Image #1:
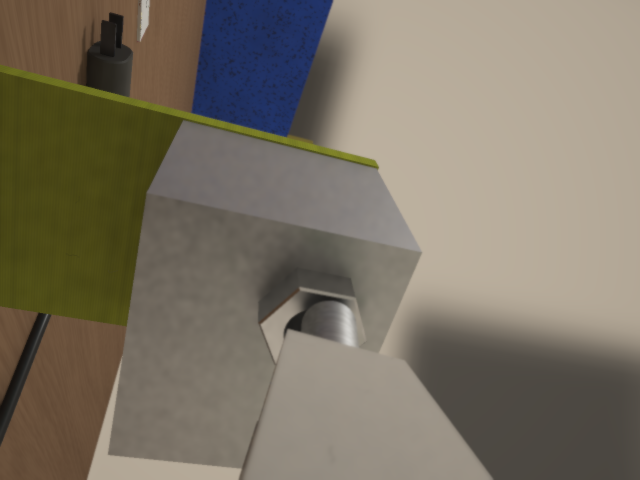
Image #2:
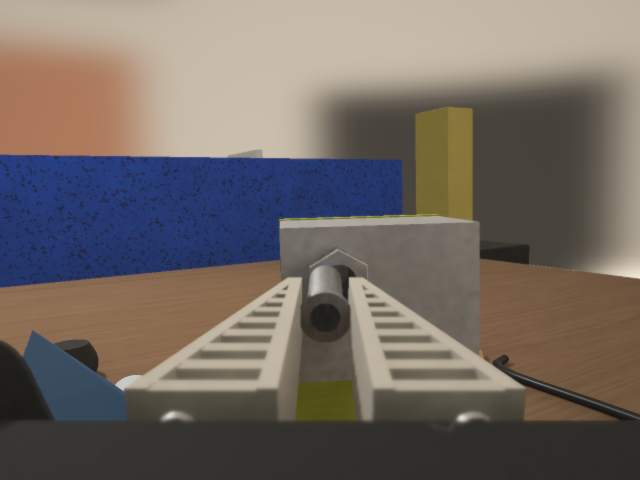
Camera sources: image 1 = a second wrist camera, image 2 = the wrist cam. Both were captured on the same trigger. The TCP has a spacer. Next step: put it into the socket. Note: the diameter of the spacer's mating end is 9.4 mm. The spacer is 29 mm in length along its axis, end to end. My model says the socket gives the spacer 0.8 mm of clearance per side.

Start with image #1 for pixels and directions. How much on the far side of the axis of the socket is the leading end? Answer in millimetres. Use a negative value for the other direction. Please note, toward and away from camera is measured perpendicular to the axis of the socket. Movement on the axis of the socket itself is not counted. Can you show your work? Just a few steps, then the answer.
Leading end at x=329, y=325, socket at x=314, y=333
Gap along the axis ≈ 2.6 mm
Pushed straight in, it lands at x=327, y=315
Its miss has a component of 15.4 px nearer to the camera
Scale that way ≈ 4.47 px/mm
Offset = 15.4 / 4.47 = 3.4 mm
Answer: -3.4
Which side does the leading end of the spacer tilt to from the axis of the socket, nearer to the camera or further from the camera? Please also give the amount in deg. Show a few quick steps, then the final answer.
Leading end at x=329, y=325
10 mm back along its center line: x=329, y=359
If it were straight, that would be at x=336, y=365
The difference has a component of 6.5 px nearer to the camera
At about 4.92 px/mm, that's 6.5 / 4.92 = 1.3 mm
Its back end leans asin(1.3 / 10) = 7° that way, so its leading end points further from the camera
Answer: 7° further
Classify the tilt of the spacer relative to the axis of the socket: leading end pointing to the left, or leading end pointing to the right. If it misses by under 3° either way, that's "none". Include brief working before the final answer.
Leading end at x=329, y=325
10 mm back along its center line: x=329, y=359
If it were straight, that would be at x=336, y=365
The difference has a component of 5.8 px to the left
At about 6.48 px/mm, that's 5.8 / 6.48 = 0.9 mm
Its back end leans asin(0.9 / 10) = 5° that way, so its leading end points to the right
Answer: right
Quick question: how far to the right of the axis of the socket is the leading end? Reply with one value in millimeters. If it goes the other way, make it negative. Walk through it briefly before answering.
Leading end at x=329, y=325, socket at x=314, y=333
Gap along the axis ≈ 2.6 mm
Pushed straight in, it lands at x=327, y=315
Its miss has a component of 16.0 px to the right
Scale that way ≈ 5.62 px/mm
Offset = 16.0 / 5.62 = 2.8 mm
Answer: 2.8
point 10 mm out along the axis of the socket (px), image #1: x=319, y=372
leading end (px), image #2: x=325, y=280
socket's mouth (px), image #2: x=339, y=282
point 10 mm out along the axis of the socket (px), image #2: x=342, y=289
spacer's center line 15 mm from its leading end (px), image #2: x=325, y=298
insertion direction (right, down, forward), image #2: [-0.08, -0.09, 0.99]
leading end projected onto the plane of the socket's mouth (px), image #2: x=324, y=279
